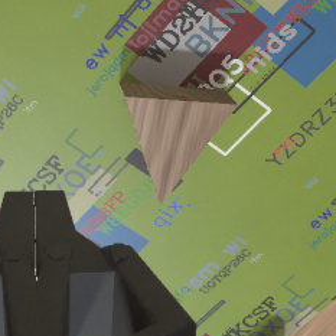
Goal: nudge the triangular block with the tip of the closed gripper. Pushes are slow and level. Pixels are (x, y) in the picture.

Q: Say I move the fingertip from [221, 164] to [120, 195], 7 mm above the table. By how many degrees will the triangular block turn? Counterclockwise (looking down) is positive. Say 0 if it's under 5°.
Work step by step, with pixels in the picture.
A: In the picture, it goes mostly left.
The center of mass is at [169, 128].
The push's line passes below the center of mass.
Pushing left, below the center of mass, turns it clockwise.
Answer: -36
